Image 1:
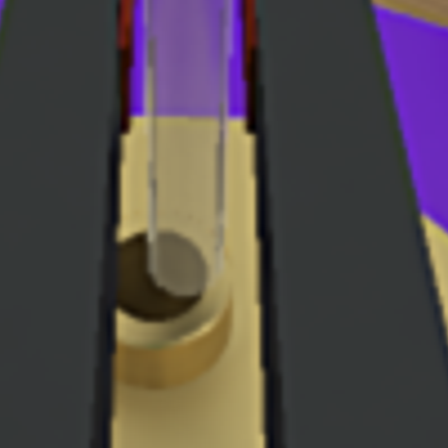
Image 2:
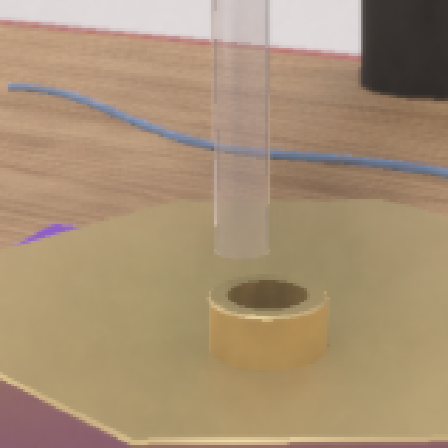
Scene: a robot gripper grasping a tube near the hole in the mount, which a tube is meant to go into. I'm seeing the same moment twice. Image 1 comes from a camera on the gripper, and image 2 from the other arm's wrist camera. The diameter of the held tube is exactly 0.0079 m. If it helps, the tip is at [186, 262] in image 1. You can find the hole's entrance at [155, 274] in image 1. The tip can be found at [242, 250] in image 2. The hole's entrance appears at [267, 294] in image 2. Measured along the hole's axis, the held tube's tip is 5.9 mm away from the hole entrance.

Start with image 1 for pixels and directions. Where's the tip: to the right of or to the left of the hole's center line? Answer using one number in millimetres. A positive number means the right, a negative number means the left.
3.4
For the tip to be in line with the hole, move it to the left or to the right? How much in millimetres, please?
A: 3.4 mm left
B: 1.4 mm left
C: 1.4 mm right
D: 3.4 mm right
A
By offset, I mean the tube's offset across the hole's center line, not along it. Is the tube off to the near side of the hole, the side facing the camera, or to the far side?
near
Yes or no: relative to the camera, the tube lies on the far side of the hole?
No
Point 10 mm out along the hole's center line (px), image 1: [154, 217]
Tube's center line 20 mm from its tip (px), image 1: [187, 139]
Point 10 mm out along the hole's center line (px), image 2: [267, 227]
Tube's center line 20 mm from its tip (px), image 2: [241, 113]
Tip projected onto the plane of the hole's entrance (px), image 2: [243, 288]
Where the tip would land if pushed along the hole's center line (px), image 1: [186, 295]
